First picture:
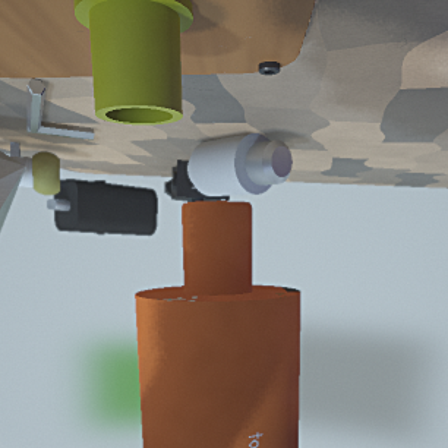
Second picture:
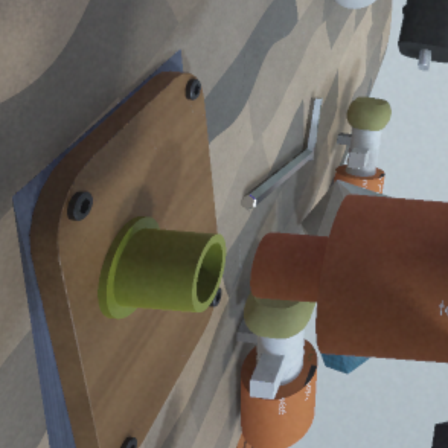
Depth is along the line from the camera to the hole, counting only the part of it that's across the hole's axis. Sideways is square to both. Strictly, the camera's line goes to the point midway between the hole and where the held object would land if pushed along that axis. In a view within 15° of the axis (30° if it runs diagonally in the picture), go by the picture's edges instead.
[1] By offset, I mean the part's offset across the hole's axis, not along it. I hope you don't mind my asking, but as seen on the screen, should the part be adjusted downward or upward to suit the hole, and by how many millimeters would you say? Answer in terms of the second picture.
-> Downward, 2.0 mm
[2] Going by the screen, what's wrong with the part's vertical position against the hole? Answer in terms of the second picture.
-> It's high
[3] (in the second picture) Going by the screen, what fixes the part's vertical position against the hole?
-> Bring it lower
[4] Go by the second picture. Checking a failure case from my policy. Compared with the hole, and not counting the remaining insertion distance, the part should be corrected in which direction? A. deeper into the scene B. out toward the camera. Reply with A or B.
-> A
